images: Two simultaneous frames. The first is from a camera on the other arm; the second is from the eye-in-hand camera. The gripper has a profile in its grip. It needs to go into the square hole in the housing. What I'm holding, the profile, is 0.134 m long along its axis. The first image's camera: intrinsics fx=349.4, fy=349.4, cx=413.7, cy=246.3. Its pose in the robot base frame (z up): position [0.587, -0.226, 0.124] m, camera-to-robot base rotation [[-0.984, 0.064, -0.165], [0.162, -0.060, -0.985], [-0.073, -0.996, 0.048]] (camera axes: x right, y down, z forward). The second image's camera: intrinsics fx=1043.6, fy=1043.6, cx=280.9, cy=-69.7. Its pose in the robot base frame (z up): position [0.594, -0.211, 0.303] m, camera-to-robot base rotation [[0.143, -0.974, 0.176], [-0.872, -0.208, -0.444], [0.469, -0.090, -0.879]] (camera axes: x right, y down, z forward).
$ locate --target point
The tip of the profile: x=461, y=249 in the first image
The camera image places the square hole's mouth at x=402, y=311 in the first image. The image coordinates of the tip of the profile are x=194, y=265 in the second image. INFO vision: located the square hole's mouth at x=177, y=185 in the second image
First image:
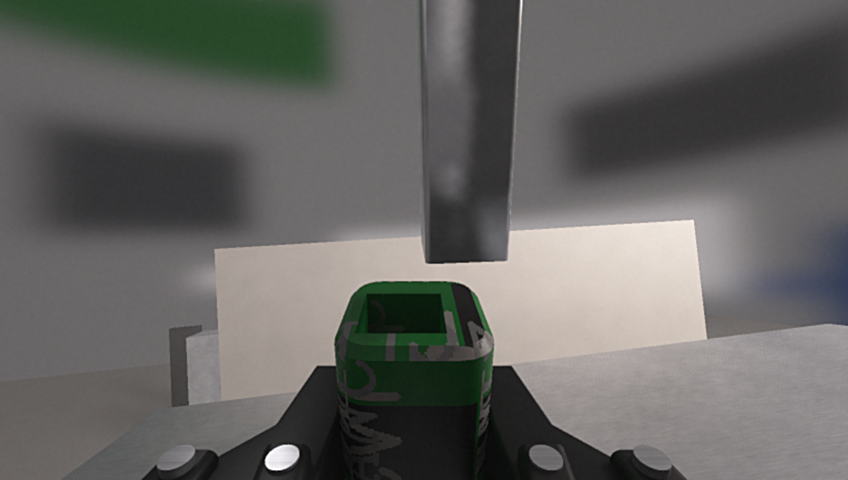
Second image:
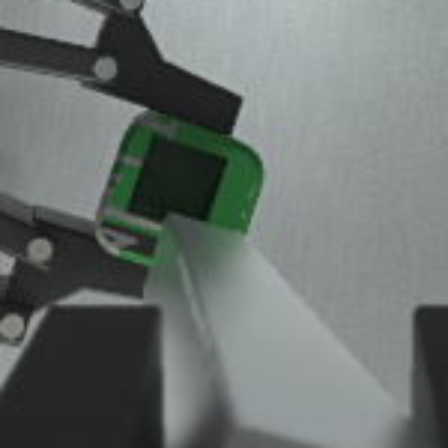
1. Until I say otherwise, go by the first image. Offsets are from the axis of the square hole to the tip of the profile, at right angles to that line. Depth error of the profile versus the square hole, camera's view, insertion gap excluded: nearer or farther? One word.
farther

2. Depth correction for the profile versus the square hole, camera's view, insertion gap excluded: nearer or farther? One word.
nearer

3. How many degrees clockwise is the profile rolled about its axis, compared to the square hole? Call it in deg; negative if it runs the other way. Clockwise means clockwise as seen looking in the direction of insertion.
-2

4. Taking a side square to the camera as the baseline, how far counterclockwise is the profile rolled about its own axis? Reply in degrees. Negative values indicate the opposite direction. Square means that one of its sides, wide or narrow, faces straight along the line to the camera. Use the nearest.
9
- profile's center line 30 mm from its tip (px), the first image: x=462, y=83
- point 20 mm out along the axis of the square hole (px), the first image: x=401, y=205
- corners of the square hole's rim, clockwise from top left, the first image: x=366, y=293, x=440, y=293, x=447, y=333, x=354, y=333
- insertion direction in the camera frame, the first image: [0.00, 0.95, 0.31]
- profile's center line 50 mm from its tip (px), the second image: x=214, y=316
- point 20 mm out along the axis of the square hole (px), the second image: x=180, y=196
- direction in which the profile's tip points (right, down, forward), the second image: [-0.13, 0.18, 0.98]
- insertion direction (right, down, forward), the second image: [-0.12, 0.15, 0.98]
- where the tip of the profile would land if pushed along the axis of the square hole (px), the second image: x=191, y=256
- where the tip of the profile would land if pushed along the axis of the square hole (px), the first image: x=459, y=295

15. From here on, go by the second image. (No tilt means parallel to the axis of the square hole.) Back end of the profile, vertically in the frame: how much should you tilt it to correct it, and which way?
2°, down

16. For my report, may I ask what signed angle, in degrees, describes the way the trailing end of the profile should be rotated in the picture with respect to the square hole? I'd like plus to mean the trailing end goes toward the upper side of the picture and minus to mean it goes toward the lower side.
-2°
